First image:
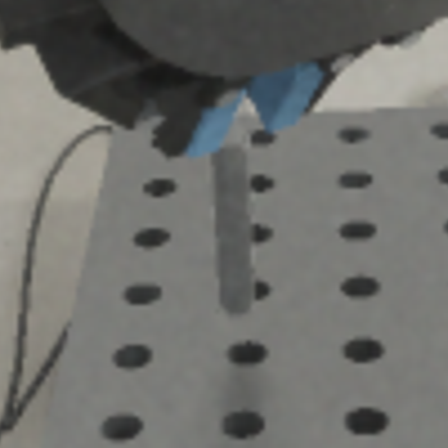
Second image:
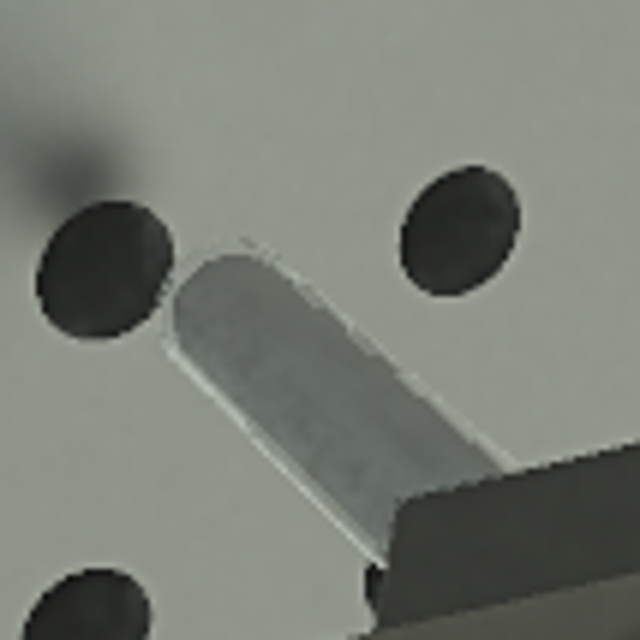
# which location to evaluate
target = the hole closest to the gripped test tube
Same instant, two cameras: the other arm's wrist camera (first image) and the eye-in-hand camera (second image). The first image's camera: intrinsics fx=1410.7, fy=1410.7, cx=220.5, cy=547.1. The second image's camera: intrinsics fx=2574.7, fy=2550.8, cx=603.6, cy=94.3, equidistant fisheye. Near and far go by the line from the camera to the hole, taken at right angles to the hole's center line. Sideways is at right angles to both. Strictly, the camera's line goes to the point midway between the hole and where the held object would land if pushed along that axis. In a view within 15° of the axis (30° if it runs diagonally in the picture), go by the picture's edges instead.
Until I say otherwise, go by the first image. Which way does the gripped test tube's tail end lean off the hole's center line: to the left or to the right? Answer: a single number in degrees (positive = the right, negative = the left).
1
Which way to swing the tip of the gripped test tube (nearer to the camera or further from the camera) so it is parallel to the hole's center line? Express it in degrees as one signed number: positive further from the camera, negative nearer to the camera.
-2
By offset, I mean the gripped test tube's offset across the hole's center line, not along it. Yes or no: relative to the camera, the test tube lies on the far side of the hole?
Yes
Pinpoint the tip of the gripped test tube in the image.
[237, 309]
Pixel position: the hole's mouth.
[247, 353]
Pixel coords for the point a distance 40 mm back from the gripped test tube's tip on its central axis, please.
[228, 139]
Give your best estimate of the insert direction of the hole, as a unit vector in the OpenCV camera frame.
[0.07, 0.73, 0.68]
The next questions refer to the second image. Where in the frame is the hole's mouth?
[106, 271]
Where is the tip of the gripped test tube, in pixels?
[217, 300]
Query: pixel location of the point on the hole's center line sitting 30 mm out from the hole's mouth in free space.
[346, 484]
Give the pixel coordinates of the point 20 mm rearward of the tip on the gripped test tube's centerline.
[380, 452]
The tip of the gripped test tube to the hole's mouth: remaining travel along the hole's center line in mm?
9.6 mm
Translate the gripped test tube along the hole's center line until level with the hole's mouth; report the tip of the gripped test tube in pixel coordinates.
[147, 241]
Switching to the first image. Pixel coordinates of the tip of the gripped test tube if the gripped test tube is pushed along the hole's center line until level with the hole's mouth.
[239, 346]
